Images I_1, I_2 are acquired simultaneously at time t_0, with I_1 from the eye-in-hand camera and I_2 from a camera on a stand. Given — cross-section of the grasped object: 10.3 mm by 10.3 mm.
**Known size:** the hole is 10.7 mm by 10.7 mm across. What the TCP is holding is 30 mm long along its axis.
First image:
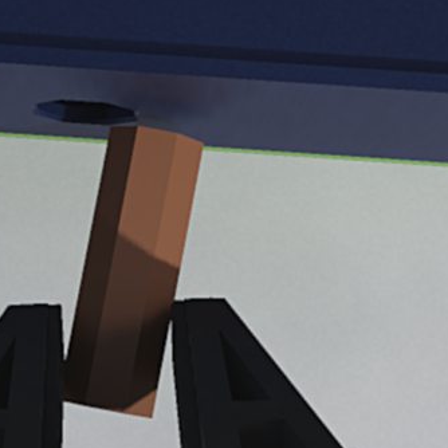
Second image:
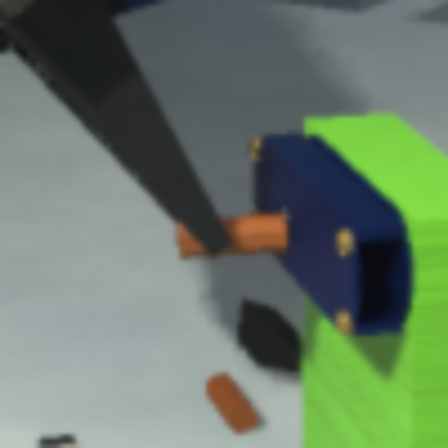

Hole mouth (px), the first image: (85, 112)
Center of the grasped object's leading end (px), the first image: (156, 138)
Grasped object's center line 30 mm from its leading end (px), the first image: (105, 407)
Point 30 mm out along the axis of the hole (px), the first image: (65, 387)
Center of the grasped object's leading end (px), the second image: (283, 233)
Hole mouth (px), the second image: (283, 220)
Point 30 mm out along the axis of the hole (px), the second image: (182, 229)
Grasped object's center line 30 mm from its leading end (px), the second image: (179, 239)
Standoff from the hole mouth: 2.1 mm
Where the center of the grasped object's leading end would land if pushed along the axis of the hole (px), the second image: (290, 232)
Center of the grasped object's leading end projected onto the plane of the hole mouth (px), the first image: (158, 119)

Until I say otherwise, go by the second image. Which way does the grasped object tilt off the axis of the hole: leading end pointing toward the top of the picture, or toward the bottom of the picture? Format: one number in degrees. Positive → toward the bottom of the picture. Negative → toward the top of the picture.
1

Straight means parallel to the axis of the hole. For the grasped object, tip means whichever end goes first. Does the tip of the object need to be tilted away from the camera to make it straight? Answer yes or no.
yes

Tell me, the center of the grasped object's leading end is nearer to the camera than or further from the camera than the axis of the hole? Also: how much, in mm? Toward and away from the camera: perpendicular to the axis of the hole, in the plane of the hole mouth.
Nearer, 7.3 mm

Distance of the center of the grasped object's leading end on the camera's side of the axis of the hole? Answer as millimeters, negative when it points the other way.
7.3
